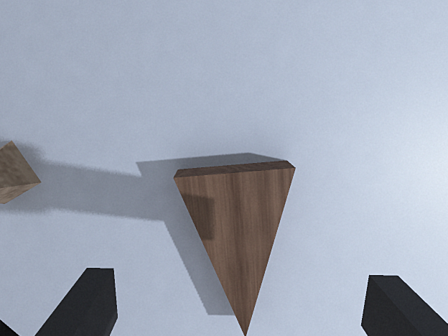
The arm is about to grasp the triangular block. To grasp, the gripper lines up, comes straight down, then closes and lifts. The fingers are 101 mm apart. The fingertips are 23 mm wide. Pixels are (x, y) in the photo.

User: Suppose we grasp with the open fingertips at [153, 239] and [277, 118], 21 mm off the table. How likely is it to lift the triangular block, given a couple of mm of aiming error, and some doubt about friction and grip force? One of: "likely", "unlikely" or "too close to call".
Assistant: too close to call
